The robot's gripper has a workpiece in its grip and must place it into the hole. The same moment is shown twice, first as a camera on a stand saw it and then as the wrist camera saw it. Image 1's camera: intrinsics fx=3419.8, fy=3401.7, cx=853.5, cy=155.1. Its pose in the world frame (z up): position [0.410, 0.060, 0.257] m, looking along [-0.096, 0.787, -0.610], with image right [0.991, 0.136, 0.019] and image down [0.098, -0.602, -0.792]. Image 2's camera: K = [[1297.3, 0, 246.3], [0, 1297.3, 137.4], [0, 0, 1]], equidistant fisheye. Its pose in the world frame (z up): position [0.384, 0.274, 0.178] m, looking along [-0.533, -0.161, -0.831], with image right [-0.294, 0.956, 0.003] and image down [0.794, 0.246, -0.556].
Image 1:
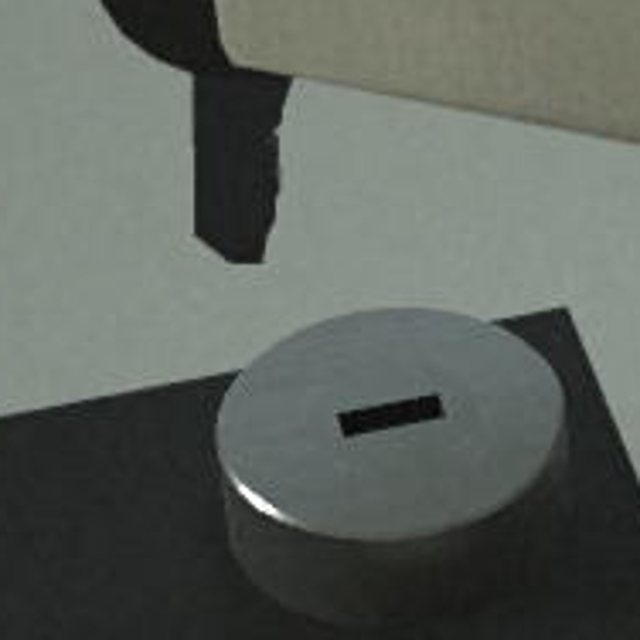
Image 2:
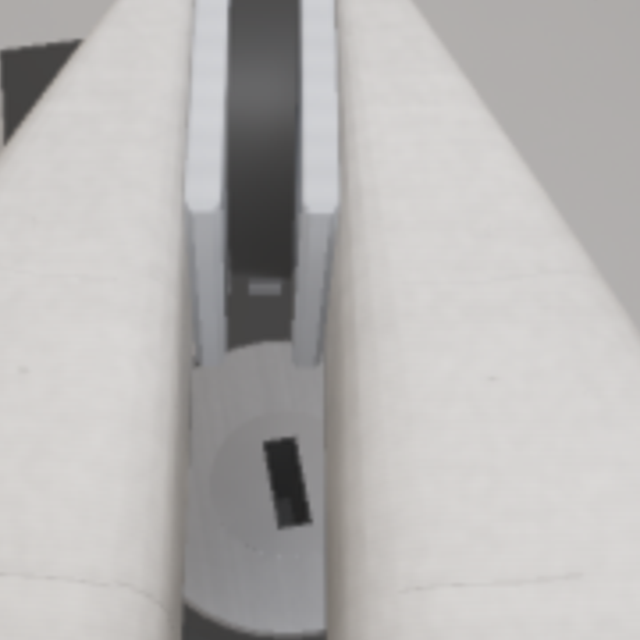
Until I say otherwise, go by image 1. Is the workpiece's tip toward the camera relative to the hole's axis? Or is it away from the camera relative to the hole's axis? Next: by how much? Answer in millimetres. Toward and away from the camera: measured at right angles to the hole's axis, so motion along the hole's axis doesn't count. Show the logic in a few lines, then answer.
Image 1: bottom at (247, 254), hole at (391, 415)
Image 2: bottom at (265, 280), hole at (287, 482)
Let g be the gap along the axis, d the offset away from image 1's camera, and s the offset to the right in image 1
s ≈ -10.2 mm
In image 1 it looks 13.8 mm out along the axis: 0.75 g + 0.66 d + 0.02 s = 13.8
In image 2 it looks -3.3 mm across the axis (right is positive): 0.99 d + 0.13 s = -3.3
Solving: g = 20.4 mm, d = -2.0 mm
=> Toward, 2.0 mm
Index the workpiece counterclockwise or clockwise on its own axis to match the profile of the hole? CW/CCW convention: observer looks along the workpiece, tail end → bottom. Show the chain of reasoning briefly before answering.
Across its bottom, its midline runs from (231, 254) to (262, 254)
Matched to the hole, that would run from (231, 256) to (262, 252)
So it's rolled about 10° clockwise
=> Counterclockwise
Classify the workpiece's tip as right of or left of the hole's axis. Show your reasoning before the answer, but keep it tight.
Bottom at (247, 254), hole at (391, 415)
Gap along the axis ≈ 20.4 mm
Pushed straight in, it lands at (269, 445)
Its miss has a component of 124.6 px left
Scale that way ≈ 12.2 px/mm
Offset = 124.6 / 12.2 = 10.2 mm
=> Left
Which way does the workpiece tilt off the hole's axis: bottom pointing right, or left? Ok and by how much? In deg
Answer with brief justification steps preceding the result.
Bottom at (247, 254)
10 mm back along its center line: (246, 155)
If it were straight, that would be at (235, 154)
The difference has a component of 11.3 px right
At about 13.17 px/mm, that's 11.3 / 13.17 = 0.9 mm
Its tail end leans asin(0.9 / 10) = 5° that way, so its bottom points left
=> Left, 5°
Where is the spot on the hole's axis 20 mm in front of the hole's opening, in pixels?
(375, 230)
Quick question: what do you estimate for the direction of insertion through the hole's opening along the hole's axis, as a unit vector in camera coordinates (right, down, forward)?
[-0.02, 0.79, 0.61]
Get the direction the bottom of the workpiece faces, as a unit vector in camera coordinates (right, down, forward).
[-0.11, 0.78, 0.61]
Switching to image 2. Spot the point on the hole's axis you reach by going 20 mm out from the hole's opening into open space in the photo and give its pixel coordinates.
(295, 399)
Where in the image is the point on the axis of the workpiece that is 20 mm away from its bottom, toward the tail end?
(264, 164)
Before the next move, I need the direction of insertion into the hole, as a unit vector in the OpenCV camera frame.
[0.00, 0.56, 0.83]
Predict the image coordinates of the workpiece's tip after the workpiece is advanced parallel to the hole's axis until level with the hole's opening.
(262, 380)
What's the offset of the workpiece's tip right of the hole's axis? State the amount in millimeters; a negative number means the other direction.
-2.9
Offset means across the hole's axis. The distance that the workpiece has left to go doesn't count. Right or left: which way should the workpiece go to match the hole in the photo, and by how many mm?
Right, 2.9 mm
